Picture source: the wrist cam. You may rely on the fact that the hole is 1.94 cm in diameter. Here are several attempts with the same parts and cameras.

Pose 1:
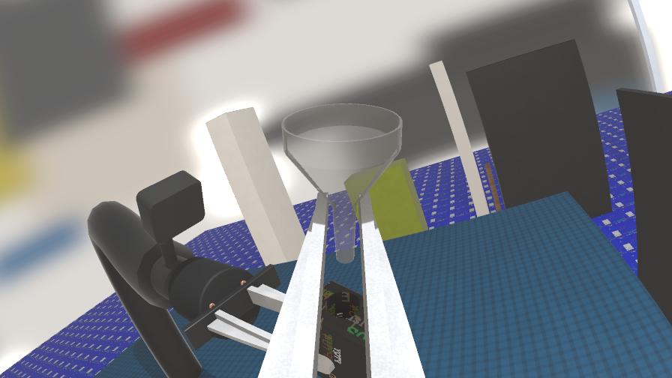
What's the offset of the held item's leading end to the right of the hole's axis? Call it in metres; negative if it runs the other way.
0.0013
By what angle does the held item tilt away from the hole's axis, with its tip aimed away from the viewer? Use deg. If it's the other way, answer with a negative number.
0

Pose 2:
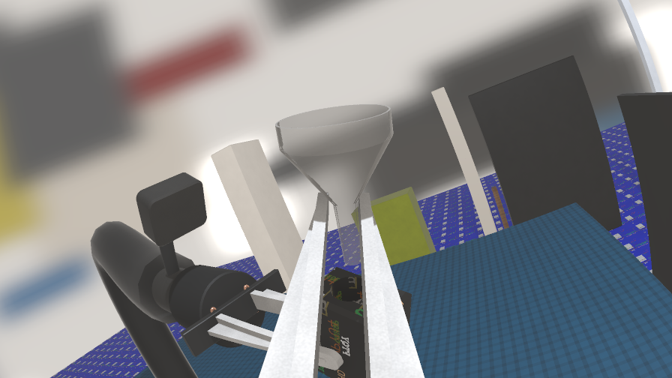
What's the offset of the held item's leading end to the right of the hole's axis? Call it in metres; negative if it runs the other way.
0.0023
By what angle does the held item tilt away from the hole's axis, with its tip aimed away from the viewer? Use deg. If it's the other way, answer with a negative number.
-3

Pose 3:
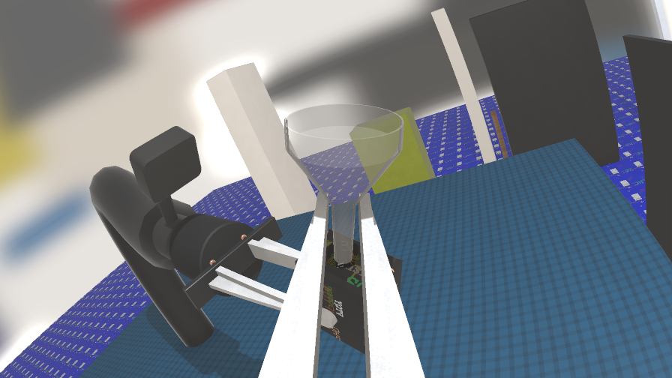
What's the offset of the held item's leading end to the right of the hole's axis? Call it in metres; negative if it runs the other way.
0.0000
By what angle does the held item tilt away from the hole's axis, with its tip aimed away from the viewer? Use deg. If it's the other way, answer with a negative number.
-8

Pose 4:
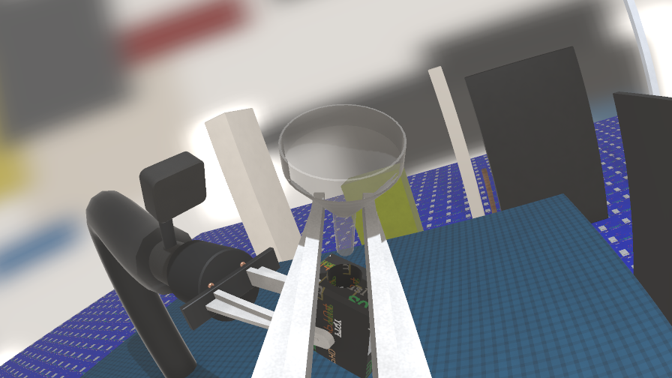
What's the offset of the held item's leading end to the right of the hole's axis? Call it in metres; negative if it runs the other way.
0.0001
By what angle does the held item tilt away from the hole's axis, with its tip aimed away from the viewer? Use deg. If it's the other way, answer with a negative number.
16

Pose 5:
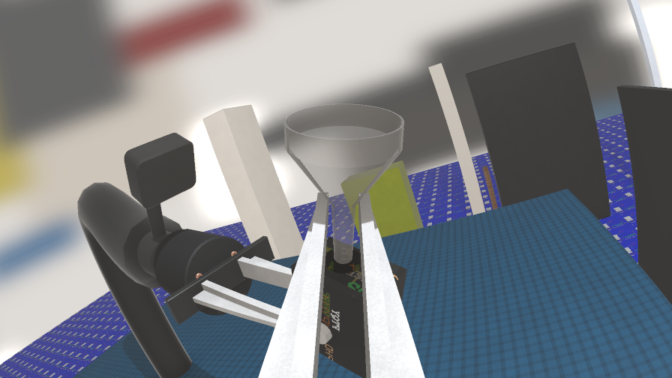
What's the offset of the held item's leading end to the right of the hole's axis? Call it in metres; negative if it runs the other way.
0.0000
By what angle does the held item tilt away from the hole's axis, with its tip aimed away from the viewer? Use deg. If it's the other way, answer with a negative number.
0

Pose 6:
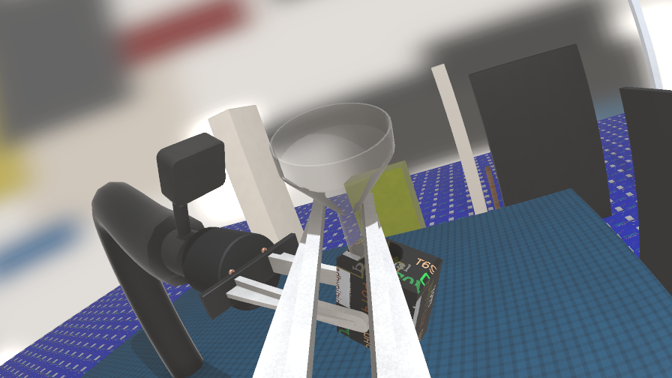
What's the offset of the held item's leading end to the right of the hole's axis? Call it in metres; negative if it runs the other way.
-0.0126
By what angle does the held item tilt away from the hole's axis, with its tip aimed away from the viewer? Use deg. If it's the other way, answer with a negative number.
11

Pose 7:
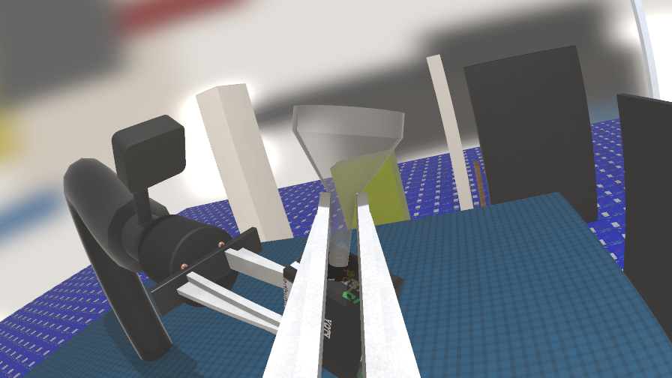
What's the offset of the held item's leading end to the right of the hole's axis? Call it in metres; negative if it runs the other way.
0.0000
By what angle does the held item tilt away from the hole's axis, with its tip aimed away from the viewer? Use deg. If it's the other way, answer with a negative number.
-21

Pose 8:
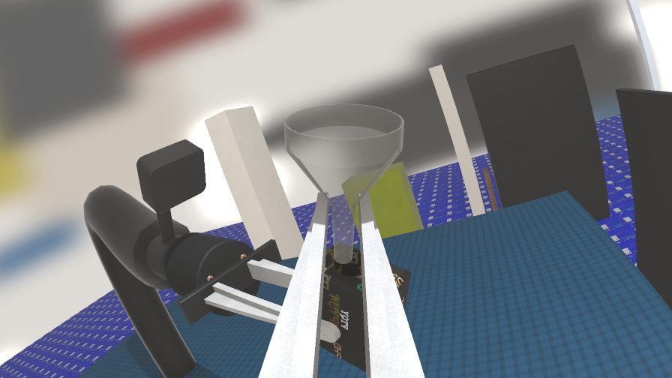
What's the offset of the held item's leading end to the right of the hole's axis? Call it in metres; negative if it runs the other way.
-0.0042
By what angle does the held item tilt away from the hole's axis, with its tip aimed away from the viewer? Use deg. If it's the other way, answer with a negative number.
0
